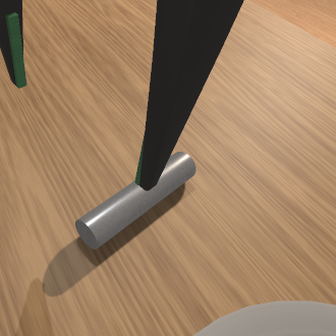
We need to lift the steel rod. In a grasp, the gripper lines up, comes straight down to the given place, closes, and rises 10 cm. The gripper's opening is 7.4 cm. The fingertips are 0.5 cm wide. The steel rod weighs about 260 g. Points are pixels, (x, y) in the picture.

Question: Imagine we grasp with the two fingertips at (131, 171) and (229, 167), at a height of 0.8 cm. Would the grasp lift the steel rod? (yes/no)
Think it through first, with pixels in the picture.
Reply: Way in: clear.
The fingers overlap it by 1.3 cm from their tips.
They meet a corner or a slope.
That's too steep for friction to hold.
Answer: no
